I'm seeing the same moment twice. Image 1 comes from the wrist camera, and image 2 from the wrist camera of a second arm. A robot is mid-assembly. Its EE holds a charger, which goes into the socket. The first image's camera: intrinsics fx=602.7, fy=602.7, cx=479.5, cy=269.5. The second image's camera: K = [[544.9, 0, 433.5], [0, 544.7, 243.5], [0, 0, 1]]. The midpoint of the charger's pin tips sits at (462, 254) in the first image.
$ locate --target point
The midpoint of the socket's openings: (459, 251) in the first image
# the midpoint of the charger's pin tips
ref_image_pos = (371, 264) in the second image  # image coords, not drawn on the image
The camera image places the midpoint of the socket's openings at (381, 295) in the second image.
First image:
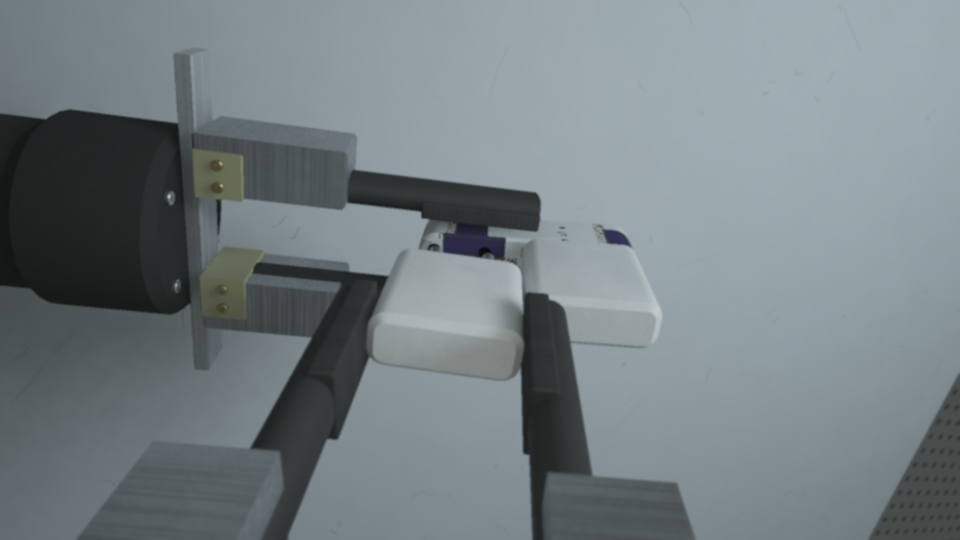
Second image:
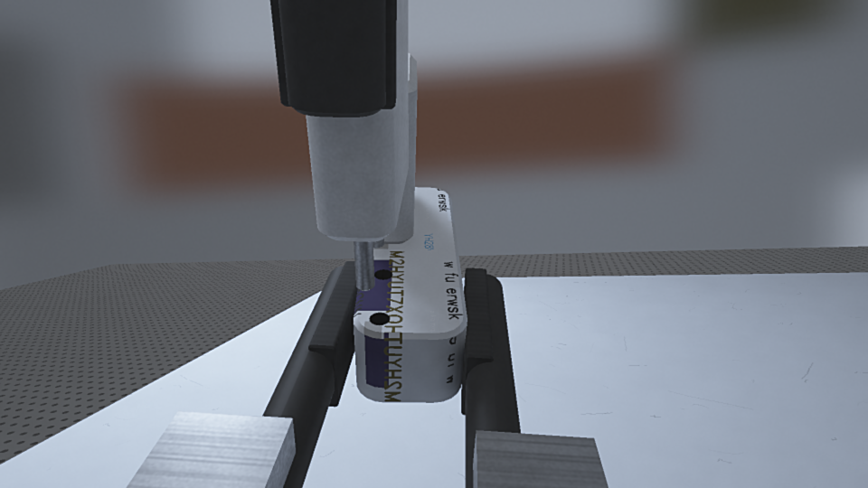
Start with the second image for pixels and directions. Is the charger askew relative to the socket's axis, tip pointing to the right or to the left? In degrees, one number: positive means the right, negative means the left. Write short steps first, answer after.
Tip at (371, 264)
30 mm back along its center line: (366, 151)
If it were straight, that would be at (368, 151)
The difference has a component of 2.7 px to the left
At about 4.52 px/mm, that's 2.7 / 4.52 = 0.6 mm
Its rear end leans asin(0.6 / 30) = 1° that way, so its tip points to the right
So: 1
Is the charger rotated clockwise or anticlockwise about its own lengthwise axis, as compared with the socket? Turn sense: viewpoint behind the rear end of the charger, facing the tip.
Clockwise
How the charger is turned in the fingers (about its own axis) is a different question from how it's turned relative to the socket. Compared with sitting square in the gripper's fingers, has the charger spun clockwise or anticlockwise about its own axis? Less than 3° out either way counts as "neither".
Clockwise
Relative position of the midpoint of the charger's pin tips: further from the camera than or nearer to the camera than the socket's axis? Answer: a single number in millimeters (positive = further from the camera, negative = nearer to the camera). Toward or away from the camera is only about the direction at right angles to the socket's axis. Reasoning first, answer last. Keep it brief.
The second image: tip at (371, 264), socket at (381, 295)
The first image: tip at (462, 254), socket at (459, 251)
Let g be the gap along the axis, d the offset away from the second image's camera, and s the offset to the right in the second image
s ≈ -2.5 mm
In the second image it looks 7.7 mm out along the axis: 0.81 g + 0.59 d + 0.01 s = 7.7
In the first image it looks 1.1 mm across the axis (right is positive): 0.98 d + 0.19 s = 1.1
Solving: g = 8.4 mm, d = 1.6 mm
So: 1.6
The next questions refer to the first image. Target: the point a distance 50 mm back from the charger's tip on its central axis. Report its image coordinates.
(449, 322)
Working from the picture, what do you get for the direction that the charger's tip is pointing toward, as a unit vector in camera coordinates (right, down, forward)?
[0.05, -0.41, 0.91]
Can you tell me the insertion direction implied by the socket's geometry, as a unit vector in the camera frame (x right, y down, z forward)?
[0.05, -0.43, 0.90]
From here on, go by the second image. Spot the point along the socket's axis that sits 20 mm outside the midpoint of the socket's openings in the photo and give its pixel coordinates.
(380, 227)
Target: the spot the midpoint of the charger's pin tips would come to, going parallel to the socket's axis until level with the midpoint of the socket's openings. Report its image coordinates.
(371, 292)
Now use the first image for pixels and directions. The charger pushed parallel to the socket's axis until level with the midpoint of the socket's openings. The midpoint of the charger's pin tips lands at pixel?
(463, 245)
